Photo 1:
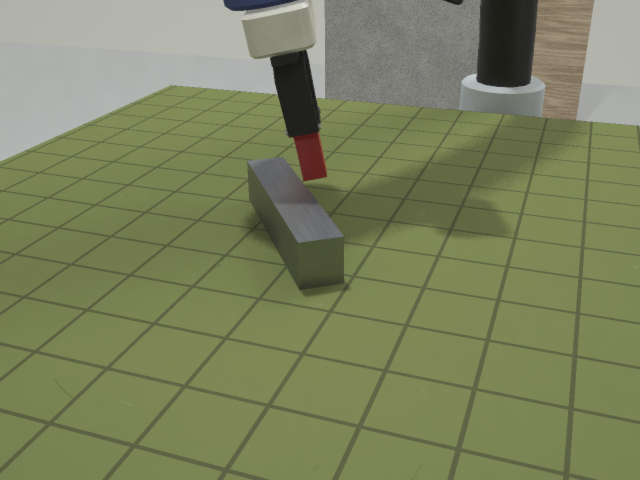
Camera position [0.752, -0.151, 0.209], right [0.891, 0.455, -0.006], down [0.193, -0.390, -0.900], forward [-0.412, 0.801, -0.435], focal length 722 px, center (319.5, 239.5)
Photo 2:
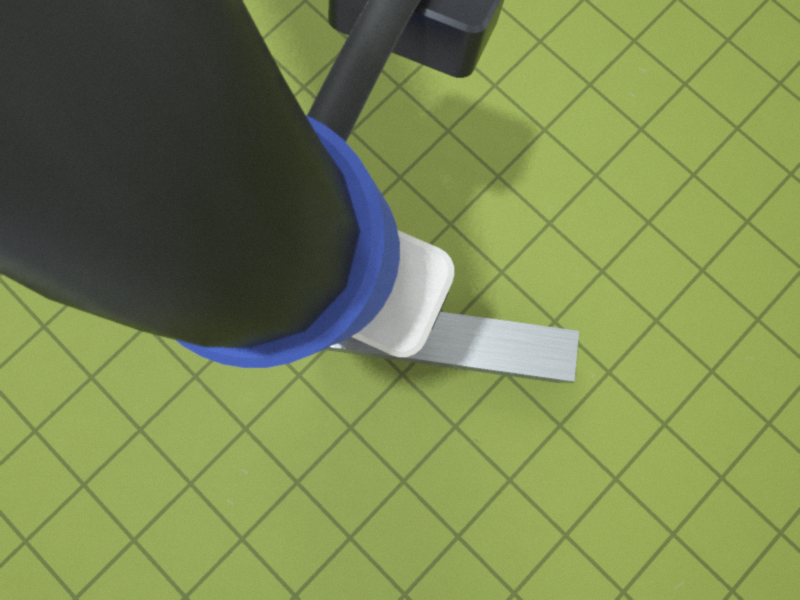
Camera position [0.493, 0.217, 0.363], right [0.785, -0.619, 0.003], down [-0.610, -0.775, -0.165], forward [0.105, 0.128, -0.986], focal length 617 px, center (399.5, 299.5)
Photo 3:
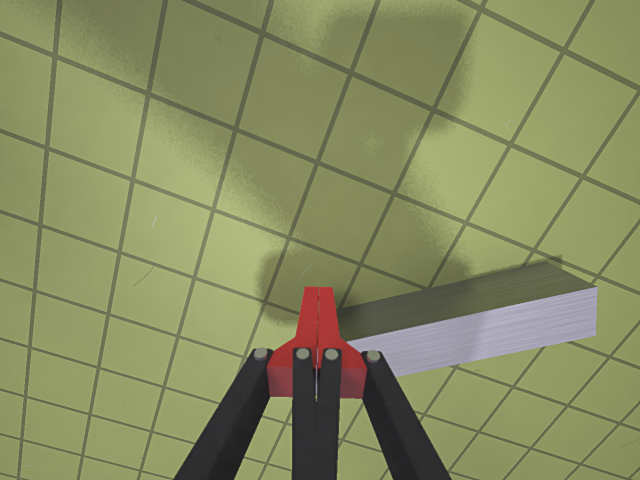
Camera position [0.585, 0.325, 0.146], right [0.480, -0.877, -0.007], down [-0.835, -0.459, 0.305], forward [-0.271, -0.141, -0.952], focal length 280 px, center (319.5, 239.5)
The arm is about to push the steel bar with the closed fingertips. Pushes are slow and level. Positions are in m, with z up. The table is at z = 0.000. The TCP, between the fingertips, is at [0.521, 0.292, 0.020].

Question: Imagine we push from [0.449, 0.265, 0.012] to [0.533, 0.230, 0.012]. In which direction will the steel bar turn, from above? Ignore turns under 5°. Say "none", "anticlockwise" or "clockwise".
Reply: clockwise
